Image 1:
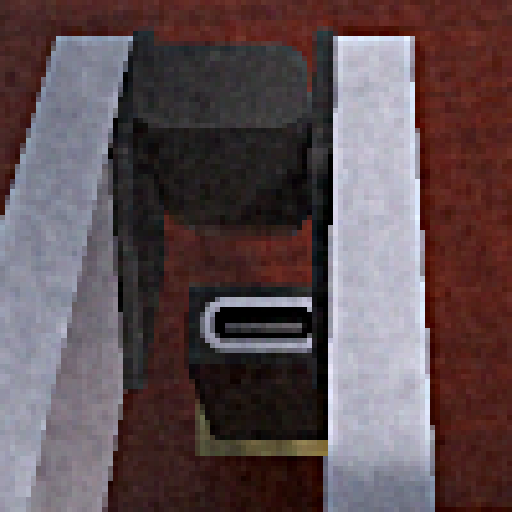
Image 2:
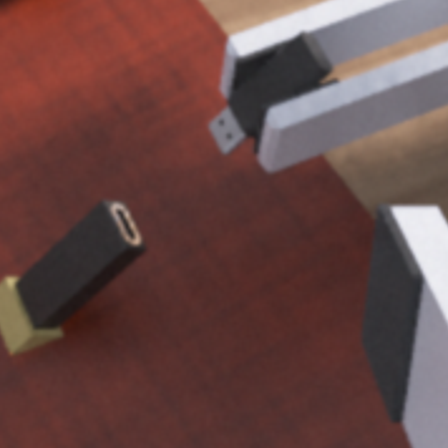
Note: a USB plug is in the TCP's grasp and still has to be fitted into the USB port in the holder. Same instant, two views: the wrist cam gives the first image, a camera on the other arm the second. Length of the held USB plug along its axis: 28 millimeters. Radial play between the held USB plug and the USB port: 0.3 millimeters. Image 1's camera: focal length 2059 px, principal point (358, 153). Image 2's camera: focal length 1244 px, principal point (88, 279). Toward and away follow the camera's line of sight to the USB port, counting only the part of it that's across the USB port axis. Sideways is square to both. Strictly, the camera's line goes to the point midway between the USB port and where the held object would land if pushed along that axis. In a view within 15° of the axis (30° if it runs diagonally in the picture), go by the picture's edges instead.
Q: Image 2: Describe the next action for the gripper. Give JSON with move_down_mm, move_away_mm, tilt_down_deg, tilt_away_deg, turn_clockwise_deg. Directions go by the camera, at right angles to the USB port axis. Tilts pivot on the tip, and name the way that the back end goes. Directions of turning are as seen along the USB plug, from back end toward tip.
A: {"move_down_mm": 0.0, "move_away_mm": 0.0, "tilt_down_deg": 0, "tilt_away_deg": 0, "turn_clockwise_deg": 0}
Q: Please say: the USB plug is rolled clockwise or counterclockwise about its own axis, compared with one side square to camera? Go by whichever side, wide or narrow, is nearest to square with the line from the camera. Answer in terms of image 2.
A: Clockwise
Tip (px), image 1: (245, 221)
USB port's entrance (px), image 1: (263, 323)
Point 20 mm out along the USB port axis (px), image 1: (252, 260)
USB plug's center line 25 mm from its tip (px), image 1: (224, 104)
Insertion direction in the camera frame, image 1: [0.00, 0.32, 0.95]
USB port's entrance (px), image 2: (125, 224)
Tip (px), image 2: (218, 140)
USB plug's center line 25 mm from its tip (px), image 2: (304, 62)
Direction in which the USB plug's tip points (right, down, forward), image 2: [-0.62, 0.55, 0.57]
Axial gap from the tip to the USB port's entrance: 30.3 mm
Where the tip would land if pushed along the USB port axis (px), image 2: (125, 224)
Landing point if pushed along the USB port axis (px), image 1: (264, 323)
